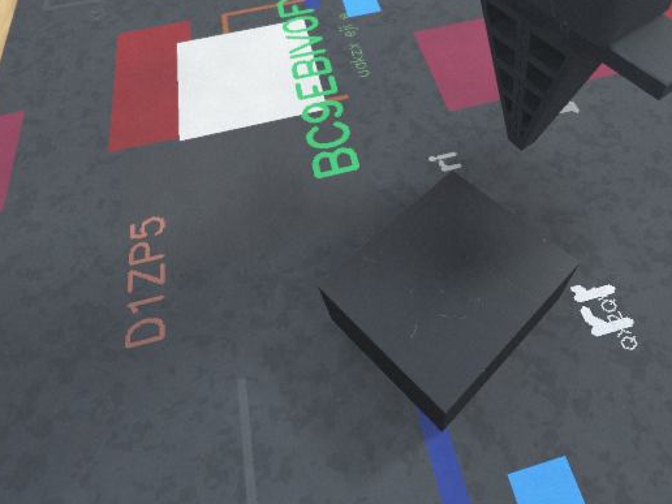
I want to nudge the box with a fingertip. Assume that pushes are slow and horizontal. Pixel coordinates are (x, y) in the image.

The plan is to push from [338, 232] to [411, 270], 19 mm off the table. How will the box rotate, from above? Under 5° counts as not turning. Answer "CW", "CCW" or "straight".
straight
